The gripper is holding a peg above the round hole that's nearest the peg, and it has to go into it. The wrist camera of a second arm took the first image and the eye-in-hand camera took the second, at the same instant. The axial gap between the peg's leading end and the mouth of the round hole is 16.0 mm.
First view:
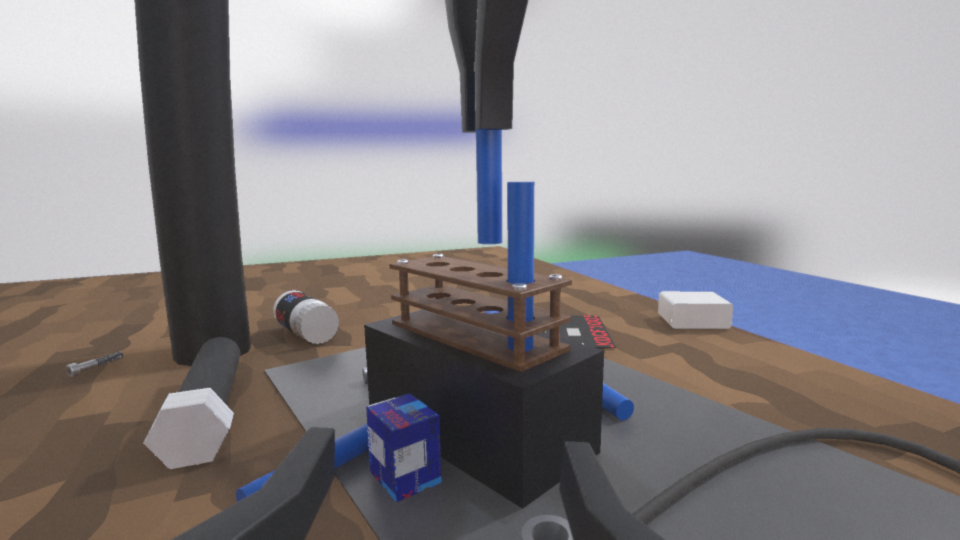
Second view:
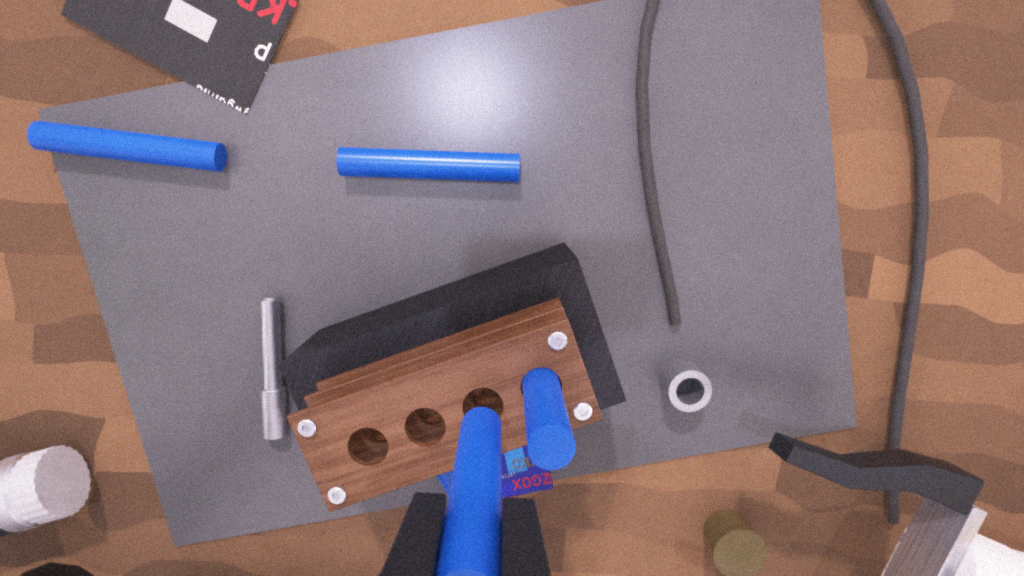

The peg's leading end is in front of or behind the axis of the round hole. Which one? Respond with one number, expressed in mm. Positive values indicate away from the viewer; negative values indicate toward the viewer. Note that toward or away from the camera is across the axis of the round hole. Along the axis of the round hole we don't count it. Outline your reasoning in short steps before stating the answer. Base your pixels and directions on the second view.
The second view: tip at [481, 426], round hole at [482, 407]
The first view: tip at [490, 242], round hole at [489, 274]
Let g be the gap along the axis, d the offset away from the second view's camera, and s the offset to the right in the second view
s ≈ 0.0 mm
In the second view it looks 5.6 mm out along the axis: 0.37 g + 0.93 d = 5.6
In the first view it looks 15.6 mm out along the axis: 0.98 g - 0.07 d - 0.2 s = 15.6
Solving: g = 15.9 mm, d = -0.3 mm
Final answer: -0.3

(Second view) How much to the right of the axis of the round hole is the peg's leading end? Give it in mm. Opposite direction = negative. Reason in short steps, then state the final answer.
Tip at [481, 426], round hole at [482, 407]
Gap along the axis ≈ 16.0 mm
Pushed straight in, it lands at [483, 406]
Its miss has a component of 0.2 px to the right
Scale that way ≈ 3.04 px/mm
Offset = 0.2 / 3.04 = 0.1 mm
Final answer: 0.1
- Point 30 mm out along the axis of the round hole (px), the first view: [489, 213]
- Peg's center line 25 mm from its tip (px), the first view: [489, 190]
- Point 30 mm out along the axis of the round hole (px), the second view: [479, 446]
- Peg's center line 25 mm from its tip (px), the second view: [478, 464]
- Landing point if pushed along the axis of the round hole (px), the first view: [490, 274]
